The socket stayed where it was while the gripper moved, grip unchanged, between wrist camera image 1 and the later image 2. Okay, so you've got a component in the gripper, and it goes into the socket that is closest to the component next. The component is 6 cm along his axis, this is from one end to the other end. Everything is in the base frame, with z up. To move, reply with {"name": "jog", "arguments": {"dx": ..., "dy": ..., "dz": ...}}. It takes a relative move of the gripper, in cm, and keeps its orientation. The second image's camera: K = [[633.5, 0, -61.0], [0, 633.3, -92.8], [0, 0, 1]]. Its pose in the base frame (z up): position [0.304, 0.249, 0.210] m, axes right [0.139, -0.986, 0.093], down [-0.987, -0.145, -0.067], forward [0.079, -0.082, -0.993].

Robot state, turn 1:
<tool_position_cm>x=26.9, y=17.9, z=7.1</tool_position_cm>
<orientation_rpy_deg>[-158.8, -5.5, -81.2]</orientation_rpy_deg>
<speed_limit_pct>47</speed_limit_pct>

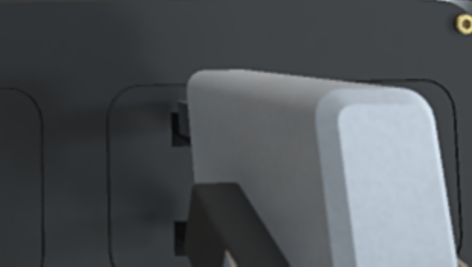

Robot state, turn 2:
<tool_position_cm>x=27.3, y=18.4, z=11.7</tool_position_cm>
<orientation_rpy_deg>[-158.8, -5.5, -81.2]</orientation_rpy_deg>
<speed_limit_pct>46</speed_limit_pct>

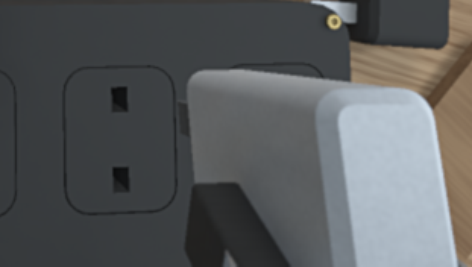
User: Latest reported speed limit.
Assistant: 46%
